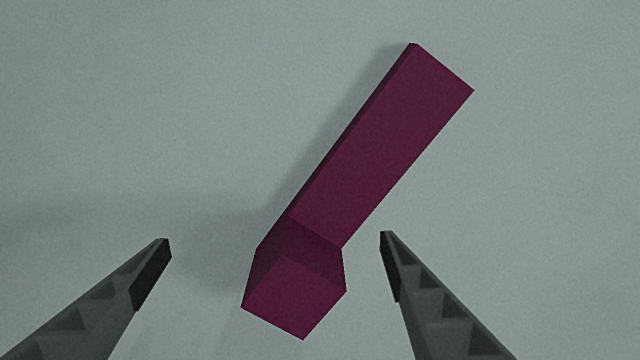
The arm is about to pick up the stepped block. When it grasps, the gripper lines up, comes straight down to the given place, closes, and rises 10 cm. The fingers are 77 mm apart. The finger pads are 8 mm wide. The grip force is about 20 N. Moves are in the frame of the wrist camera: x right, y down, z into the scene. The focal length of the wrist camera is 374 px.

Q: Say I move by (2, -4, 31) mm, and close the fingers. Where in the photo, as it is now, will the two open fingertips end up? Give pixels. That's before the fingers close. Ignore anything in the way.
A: (203, 226) and (373, 220)

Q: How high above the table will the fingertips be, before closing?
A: 27 mm

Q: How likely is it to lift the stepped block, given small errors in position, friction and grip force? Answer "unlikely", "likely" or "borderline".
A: unlikely

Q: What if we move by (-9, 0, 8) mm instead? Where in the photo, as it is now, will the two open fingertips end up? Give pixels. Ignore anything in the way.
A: (156, 243) and (354, 237)

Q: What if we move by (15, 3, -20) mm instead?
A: (191, 269) and (436, 261)

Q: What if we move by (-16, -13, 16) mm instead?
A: (147, 209) and (334, 202)

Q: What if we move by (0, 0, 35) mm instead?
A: (200, 234) and (367, 228)

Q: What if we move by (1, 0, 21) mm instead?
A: (192, 238) and (374, 232)

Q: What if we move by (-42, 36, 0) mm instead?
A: (56, 345) and (265, 338)

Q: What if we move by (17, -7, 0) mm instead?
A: (217, 227) and (426, 220)

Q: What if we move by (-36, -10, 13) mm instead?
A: (92, 217) and (284, 210)
